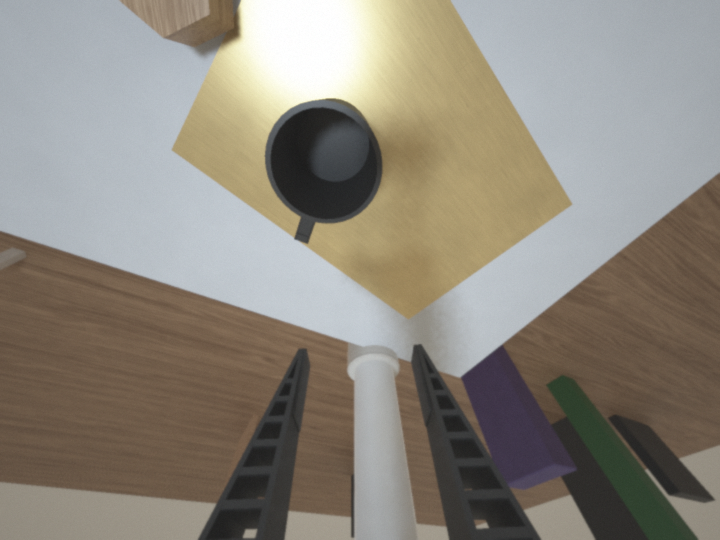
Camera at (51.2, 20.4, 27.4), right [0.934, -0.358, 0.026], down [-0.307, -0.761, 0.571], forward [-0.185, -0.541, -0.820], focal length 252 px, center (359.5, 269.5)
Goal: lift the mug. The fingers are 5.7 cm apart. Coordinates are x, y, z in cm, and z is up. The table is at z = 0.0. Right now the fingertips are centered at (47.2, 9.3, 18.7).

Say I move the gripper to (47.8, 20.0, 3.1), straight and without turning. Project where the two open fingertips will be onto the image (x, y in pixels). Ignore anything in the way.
(281, 118) and (350, 116)

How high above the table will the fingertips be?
3.1 cm

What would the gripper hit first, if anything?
The mug

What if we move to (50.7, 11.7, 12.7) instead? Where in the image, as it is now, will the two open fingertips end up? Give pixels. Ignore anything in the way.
(352, 247) and (437, 245)

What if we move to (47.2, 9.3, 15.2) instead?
(316, 312) and (401, 309)

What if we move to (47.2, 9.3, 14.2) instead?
(317, 302) and (399, 299)

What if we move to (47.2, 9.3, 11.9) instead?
(321, 282) and (395, 280)
